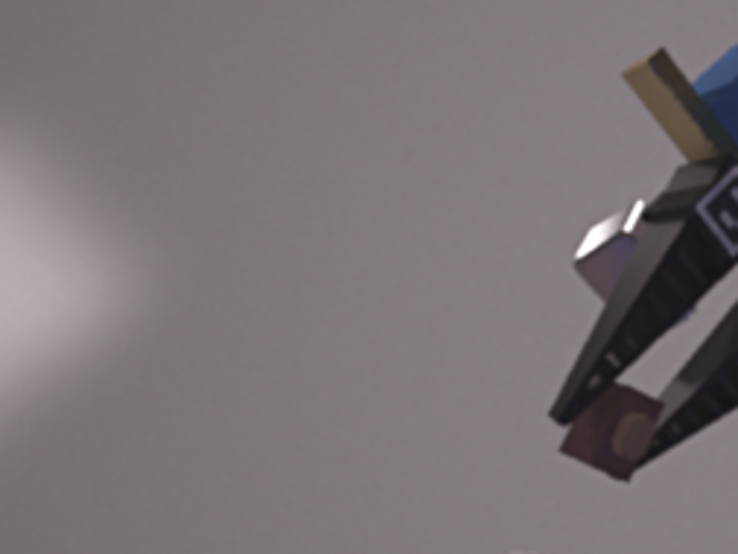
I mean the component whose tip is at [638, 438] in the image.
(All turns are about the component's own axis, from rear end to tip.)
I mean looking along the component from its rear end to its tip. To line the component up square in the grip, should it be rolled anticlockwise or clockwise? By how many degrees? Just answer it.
19° anticlockwise
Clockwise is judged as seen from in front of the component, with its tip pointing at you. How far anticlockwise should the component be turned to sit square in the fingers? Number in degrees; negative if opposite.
-19
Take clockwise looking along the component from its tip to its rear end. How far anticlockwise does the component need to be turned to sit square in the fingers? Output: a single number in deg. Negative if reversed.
-19
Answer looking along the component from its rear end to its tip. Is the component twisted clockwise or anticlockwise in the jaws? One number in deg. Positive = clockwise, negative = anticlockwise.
19
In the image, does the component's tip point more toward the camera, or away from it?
toward
